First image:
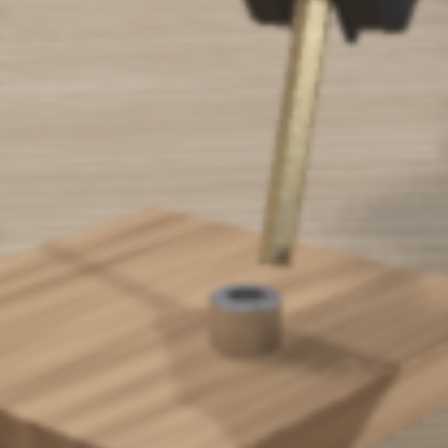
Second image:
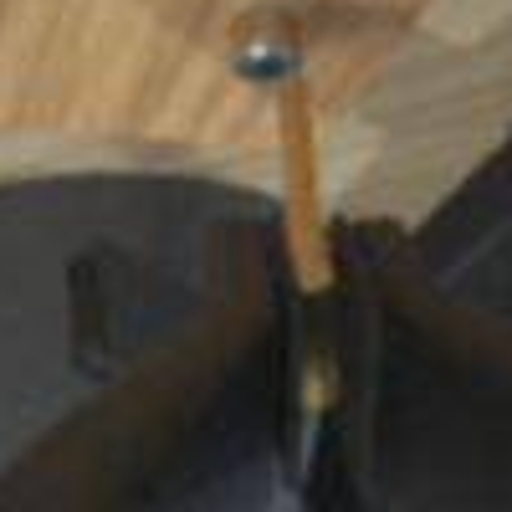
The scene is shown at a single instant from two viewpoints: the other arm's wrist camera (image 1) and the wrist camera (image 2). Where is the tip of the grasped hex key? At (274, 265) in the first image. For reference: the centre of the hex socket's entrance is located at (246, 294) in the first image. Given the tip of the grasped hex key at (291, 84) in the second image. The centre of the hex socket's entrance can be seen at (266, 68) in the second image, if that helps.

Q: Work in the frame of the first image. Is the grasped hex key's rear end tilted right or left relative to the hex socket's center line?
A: right
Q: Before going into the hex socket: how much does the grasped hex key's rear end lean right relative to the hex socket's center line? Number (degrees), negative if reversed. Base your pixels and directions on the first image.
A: 7.1
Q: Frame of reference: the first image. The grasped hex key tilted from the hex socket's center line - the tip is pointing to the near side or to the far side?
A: near side
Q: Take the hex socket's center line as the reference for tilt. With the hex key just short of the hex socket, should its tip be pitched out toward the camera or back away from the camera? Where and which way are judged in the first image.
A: Back away from the camera
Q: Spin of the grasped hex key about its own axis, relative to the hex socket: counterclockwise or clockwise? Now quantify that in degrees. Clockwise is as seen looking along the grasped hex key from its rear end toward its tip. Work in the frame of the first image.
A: Can't tell exactly from this view: probably between 7.0° counterclockwise and 62.0° counterclockwise. A closer look or another angle would help.
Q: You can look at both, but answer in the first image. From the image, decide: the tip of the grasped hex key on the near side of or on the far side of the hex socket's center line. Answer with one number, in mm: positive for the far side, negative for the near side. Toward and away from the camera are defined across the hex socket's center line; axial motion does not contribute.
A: 1
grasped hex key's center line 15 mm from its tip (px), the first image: (295, 130)
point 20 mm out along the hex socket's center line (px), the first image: (249, 117)
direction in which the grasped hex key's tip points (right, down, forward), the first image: [-0.14, 0.99, 0.04]
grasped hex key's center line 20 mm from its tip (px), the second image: (303, 216)
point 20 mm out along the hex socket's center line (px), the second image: (275, 235)
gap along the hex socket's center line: 3 mm
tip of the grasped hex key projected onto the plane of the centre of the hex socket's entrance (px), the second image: (290, 58)
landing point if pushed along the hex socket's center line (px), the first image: (274, 292)
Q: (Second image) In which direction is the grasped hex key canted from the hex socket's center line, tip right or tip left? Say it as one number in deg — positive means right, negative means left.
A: -1.0
